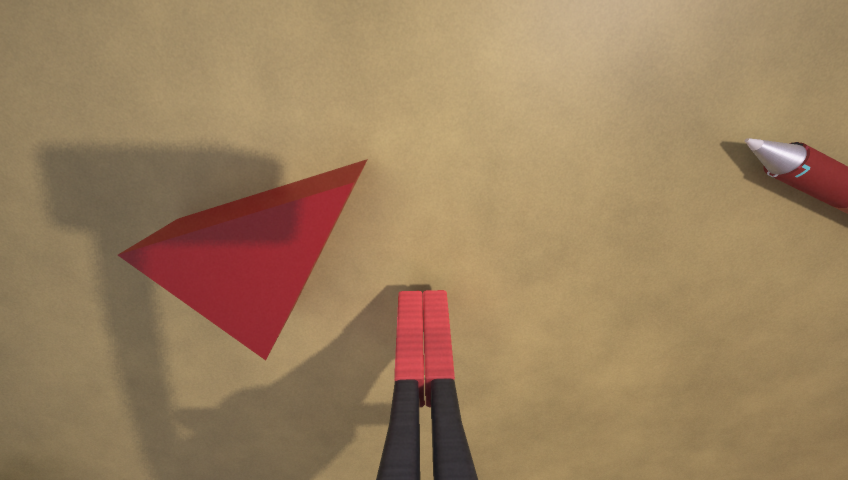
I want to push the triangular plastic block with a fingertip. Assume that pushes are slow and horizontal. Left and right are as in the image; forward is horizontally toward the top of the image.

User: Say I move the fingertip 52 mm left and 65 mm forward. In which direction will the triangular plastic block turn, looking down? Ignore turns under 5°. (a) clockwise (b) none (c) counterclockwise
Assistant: c

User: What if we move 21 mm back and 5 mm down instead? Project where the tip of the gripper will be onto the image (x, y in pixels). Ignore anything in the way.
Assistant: (422, 339)

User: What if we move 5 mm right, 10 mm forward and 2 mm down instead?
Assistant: (435, 283)

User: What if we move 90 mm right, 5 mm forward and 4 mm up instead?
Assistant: (662, 300)
